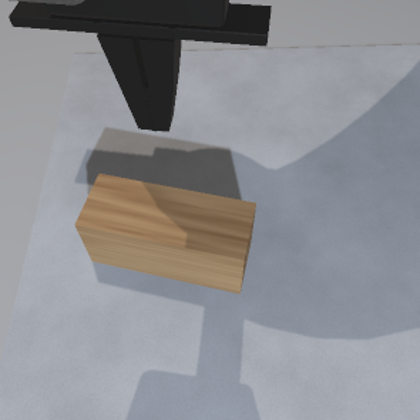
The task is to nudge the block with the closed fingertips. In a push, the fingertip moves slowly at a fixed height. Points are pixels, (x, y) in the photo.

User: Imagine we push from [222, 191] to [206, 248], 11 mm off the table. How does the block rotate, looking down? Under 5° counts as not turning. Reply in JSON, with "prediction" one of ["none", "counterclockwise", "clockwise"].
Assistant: {"prediction": "clockwise"}
